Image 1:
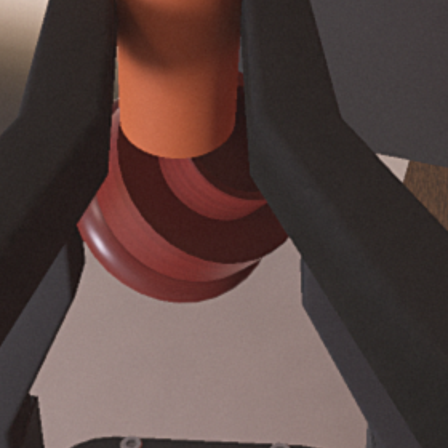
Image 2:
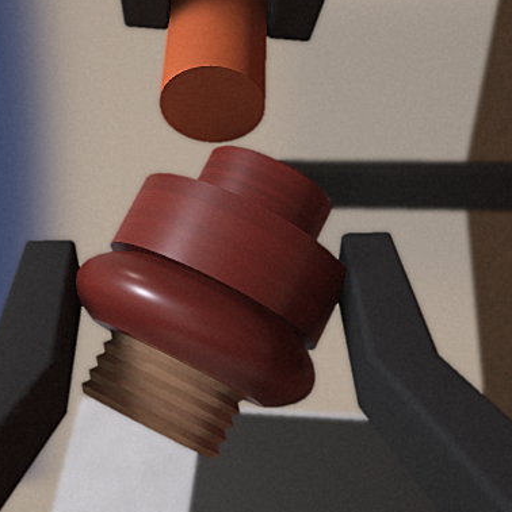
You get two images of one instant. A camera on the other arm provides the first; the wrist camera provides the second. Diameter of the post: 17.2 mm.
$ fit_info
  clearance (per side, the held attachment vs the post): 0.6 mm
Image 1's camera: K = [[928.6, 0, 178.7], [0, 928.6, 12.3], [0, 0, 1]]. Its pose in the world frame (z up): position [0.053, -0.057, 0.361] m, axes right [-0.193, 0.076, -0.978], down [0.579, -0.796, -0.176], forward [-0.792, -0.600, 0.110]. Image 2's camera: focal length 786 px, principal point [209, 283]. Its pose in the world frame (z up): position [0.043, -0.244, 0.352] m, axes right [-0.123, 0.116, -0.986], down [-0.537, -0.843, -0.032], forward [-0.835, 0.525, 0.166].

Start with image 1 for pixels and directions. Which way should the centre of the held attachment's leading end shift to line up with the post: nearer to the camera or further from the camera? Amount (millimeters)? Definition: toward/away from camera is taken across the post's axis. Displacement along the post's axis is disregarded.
Nearer, 6.5 mm

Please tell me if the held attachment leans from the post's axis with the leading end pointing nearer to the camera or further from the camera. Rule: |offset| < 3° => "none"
Nearer

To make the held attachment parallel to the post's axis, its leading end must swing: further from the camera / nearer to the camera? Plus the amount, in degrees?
Further, 22°

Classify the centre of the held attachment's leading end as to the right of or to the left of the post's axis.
Right

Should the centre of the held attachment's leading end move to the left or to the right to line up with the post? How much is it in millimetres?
Left, 10.2 mm

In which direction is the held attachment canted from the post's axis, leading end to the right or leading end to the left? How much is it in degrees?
Right, 24°

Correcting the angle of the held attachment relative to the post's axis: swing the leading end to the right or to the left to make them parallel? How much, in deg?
Left, 24°
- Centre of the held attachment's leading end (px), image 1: [242, 136]
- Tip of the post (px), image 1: [177, 117]
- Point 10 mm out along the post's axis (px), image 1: [176, 164]
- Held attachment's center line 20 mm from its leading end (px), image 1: [192, 177]
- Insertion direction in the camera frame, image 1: [0.01, -0.81, -0.59]
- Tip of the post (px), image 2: [212, 106]
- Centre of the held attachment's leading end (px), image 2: [271, 181]
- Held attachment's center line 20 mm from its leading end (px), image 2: [216, 289]
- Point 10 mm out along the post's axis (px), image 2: [209, 153]
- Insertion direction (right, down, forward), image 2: [0.05, -0.84, 0.53]
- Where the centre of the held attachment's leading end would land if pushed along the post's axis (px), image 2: [272, 137]
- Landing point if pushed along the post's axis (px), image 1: [245, 91]

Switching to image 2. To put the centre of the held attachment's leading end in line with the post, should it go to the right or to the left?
Left

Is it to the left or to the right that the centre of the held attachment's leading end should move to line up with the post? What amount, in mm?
Left, 10.1 mm
